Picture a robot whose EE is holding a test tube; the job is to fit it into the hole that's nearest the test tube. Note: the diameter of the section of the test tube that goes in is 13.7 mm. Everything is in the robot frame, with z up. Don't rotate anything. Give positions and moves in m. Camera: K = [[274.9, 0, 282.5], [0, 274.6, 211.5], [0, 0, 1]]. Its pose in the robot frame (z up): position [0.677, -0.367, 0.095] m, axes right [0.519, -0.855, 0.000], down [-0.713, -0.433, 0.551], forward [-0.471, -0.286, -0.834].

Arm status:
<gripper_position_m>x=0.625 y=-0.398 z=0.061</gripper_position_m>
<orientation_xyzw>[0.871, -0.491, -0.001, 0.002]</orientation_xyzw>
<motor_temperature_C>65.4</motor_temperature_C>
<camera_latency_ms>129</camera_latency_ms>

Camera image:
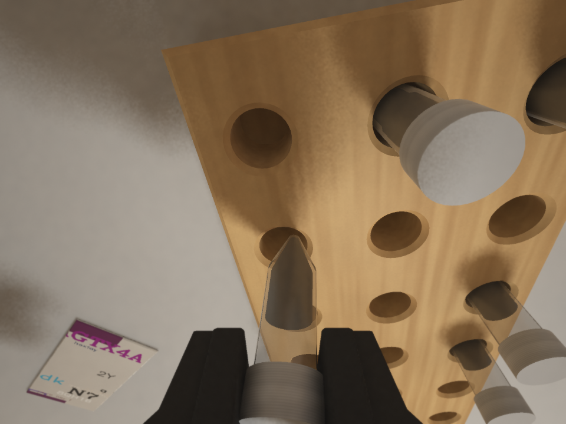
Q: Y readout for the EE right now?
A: -0.398 m
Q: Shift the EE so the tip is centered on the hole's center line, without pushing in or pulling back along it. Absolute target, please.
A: x=0.619 y=-0.398 z=0.061
